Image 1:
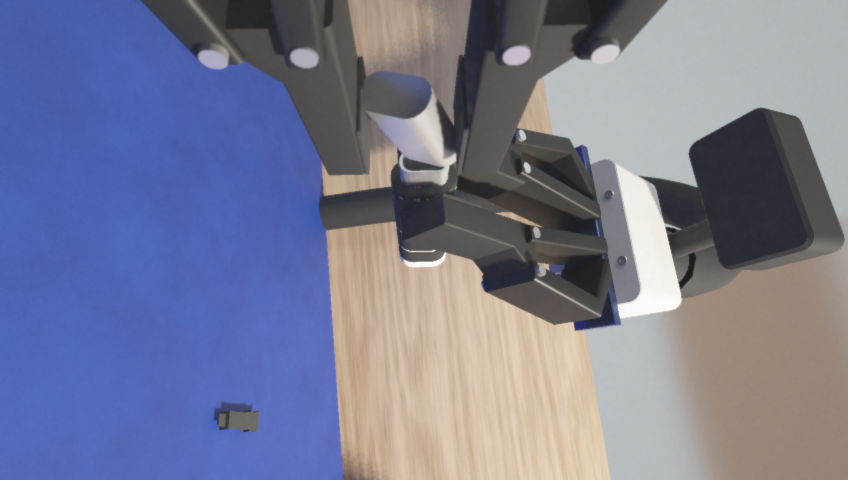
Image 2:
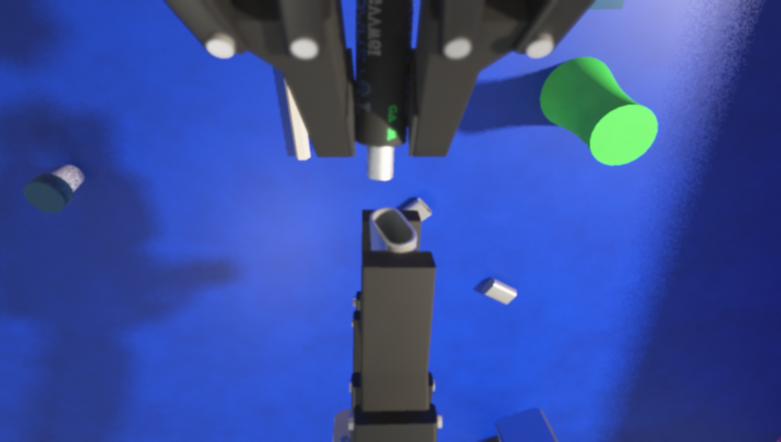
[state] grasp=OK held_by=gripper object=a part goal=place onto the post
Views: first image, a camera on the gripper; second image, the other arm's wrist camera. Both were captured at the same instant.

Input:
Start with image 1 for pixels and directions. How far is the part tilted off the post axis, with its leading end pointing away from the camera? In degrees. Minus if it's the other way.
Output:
5

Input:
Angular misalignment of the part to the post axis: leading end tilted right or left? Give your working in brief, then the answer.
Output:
Leading end at (431, 145)
20 mm back along its center line: (405, 110)
If it were straight, that would be at (433, 102)
The difference has a component of 27.5 px left
At about 4.08 px/mm, that's 27.5 / 4.08 = 6.7 mm
Its tail end leans asin(6.7 / 20) = 20° that way, so its leading end points right
Final answer: right

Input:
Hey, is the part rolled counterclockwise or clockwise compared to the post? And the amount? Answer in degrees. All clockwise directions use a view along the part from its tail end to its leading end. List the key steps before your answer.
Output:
Across its leading end, its midline runs from (424, 163) to (437, 128)
Matched to the post, that would run from (431, 163) to (430, 128)
So it's rolled about 24° clockwise
Final answer: 24° clockwise

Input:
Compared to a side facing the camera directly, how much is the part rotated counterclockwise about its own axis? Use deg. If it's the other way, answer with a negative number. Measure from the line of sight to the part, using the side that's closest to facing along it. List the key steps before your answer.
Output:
Across its leading end, its midline runs from (424, 163) to (437, 128)
Square to the camera, that would run from (415, 157) to (446, 134)
So it's rolled about 36° counterclockwise
Final answer: 36

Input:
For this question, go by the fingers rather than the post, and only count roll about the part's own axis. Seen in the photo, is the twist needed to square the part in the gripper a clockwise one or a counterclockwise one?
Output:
It's a counterclockwise twist.

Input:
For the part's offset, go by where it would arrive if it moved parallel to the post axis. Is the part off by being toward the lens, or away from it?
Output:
Toward the lens, 4.6 mm.

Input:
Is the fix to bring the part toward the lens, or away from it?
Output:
Away from the lens, 4.6 mm.

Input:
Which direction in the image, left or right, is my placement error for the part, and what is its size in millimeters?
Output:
Right, 1.8 mm

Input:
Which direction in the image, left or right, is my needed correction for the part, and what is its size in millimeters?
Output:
Left, 1.8 mm
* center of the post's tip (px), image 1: (424, 161)
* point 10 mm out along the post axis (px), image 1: (424, 144)
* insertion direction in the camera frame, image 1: [-0.01, 0.34, 0.94]
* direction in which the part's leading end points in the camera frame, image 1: [0.33, 0.25, 0.91]
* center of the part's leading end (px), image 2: (392, 225)
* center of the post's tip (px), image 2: (379, 171)
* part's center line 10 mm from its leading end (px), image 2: (392, 247)
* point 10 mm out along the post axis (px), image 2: (378, 202)
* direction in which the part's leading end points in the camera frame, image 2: [-0.01, -0.73, -0.68]
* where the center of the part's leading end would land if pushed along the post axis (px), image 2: (394, 173)
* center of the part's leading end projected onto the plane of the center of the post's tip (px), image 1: (429, 174)

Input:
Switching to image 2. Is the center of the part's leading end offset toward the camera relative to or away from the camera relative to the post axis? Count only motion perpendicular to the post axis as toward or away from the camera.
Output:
toward

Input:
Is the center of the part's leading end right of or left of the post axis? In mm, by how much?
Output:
4.8 mm right

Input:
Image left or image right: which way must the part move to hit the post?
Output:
Image left
